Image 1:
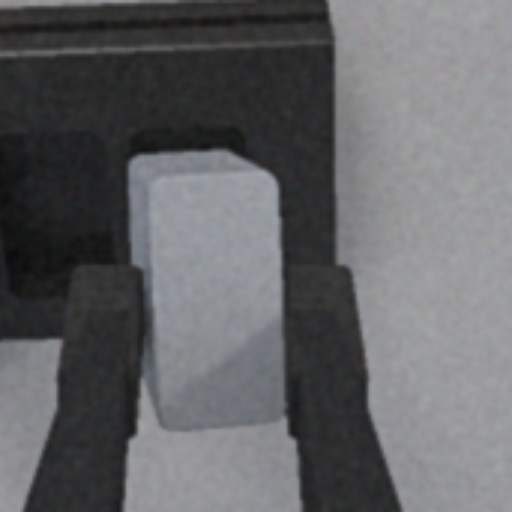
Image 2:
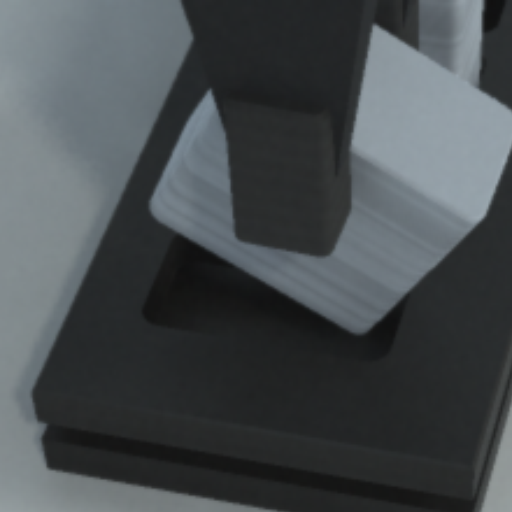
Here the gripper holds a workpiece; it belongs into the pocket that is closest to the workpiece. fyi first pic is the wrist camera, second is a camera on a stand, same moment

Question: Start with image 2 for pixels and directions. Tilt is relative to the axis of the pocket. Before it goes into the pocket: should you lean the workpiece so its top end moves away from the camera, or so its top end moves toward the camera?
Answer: away

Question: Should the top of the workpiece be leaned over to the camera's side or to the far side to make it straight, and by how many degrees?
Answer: To the far side, 20 degrees.

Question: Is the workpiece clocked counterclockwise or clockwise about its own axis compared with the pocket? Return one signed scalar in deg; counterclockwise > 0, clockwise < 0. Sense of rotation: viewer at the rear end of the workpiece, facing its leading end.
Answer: -2

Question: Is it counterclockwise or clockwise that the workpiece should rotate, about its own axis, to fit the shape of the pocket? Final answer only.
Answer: counterclockwise

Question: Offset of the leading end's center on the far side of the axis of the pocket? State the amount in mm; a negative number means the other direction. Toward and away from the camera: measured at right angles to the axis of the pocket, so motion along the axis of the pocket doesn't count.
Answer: 0.5
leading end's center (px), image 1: [185, 256]
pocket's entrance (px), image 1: [191, 213]
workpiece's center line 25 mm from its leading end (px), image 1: [215, 295]
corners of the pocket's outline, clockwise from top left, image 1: [128, 129], [244, 125], [251, 291], [141, 295]
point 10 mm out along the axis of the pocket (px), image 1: [190, 261]
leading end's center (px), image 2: [278, 227]
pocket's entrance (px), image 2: [278, 293]
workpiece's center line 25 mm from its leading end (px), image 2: [375, 110]
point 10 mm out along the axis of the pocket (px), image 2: [274, 225]
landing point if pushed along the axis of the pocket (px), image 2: [282, 290]
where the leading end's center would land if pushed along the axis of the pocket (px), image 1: [187, 211]

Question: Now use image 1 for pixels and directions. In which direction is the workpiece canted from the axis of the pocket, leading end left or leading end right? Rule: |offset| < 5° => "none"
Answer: left

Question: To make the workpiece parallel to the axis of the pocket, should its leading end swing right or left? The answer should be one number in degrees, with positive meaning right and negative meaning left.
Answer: 8
